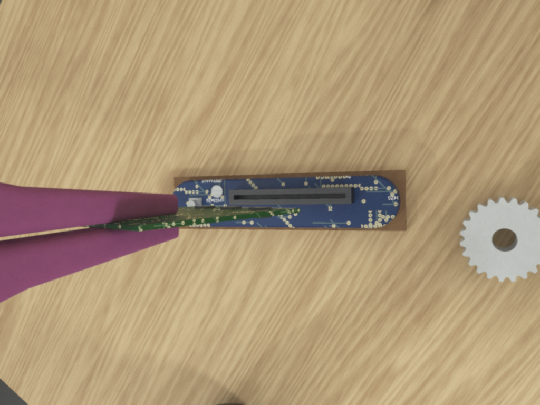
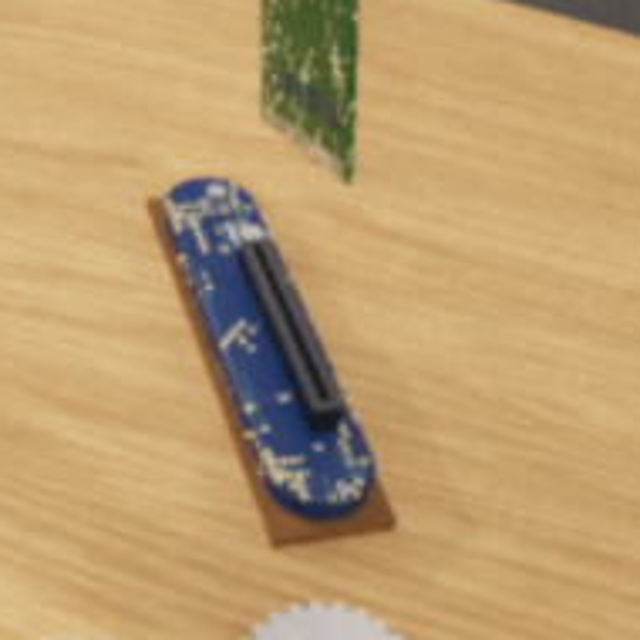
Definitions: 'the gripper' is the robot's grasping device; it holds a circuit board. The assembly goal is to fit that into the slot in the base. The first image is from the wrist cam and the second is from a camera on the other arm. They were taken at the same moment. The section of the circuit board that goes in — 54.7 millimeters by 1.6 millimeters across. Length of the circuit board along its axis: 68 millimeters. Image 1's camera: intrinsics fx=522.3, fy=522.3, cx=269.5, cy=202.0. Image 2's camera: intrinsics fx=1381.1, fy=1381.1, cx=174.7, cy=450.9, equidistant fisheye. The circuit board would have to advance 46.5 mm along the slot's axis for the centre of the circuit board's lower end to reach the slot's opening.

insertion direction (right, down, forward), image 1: [0.36, -0.06, 0.93]
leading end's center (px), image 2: (303, 149)
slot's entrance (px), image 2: (289, 317)
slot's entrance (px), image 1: (287, 196)
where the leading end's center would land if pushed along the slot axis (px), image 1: (285, 201)
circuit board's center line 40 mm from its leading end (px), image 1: (160, 216)
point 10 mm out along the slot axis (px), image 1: (279, 197)
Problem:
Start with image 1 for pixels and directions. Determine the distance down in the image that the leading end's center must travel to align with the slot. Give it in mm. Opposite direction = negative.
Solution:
-2.2
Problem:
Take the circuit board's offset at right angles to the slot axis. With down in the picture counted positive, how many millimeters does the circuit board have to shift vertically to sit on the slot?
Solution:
-2.2 mm
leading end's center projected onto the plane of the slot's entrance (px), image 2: (278, 315)
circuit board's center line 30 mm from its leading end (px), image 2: (305, 8)
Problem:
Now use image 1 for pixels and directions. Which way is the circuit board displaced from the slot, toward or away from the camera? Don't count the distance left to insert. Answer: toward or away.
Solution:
away
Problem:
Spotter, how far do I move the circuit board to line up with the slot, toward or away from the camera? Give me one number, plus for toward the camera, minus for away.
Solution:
+1.5 mm
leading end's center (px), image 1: (244, 208)
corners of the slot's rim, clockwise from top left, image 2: (251, 245), (260, 244), (331, 400), (321, 401)
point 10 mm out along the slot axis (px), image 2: (294, 284)
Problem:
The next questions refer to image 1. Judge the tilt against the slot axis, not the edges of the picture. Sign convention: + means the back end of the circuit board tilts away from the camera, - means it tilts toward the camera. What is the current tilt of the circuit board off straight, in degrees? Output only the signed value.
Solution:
+19
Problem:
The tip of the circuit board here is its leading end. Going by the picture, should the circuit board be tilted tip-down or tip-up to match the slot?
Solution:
tip-up
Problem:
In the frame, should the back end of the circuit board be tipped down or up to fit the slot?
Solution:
down
